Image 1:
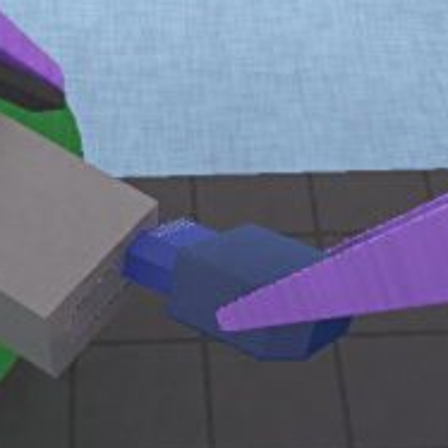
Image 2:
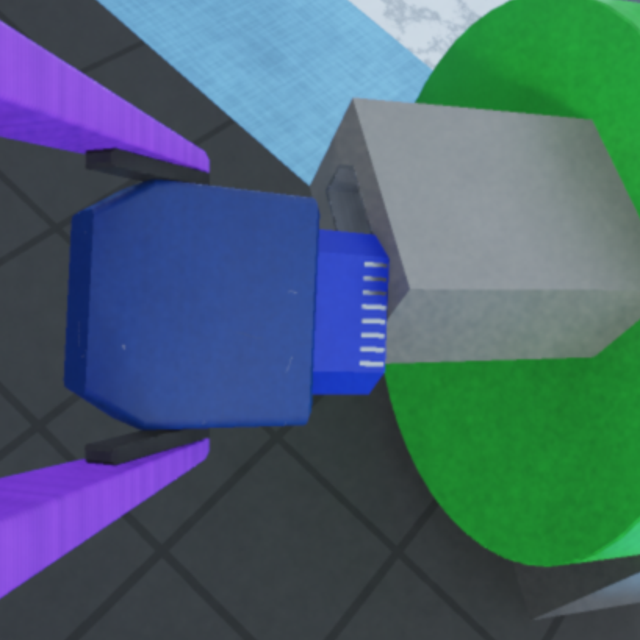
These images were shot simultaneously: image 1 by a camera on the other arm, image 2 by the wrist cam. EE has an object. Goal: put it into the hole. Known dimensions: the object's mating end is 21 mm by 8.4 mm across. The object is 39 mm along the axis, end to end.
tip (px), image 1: (155, 244)
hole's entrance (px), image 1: (106, 290)
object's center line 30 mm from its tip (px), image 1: (292, 303)
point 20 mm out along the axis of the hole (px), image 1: (194, 344)
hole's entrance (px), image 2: (353, 230)
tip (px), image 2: (370, 314)
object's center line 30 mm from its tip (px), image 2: (152, 304)
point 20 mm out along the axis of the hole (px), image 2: (216, 226)
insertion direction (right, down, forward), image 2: [0.93, 0.00, 0.36]
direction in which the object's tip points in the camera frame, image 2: [0.87, 0.05, 0.48]
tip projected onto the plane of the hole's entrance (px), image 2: (377, 314)
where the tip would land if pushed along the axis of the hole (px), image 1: (151, 241)
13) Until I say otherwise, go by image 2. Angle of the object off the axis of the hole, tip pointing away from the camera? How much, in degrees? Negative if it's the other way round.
8
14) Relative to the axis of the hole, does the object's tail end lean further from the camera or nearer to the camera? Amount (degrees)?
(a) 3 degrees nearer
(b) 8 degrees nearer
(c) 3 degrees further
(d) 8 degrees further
b
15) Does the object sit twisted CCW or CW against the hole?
It sits twisted 32° CW.
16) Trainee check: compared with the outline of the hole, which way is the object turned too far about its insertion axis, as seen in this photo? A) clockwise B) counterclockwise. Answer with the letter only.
A
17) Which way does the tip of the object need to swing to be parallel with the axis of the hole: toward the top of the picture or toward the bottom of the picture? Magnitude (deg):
up, 3 degrees
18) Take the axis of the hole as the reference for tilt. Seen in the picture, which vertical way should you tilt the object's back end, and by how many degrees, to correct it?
Down, 3°
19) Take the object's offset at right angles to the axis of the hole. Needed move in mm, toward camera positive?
-8 mm
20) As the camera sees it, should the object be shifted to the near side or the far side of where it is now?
the far side
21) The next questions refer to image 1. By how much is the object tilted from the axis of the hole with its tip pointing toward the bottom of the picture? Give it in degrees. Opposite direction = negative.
6
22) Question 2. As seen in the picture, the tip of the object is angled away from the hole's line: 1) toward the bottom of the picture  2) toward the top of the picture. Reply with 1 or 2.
1
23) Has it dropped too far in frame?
No
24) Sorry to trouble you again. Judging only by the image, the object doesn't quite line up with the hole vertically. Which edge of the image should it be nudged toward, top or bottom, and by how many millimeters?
Bottom, 12 mm
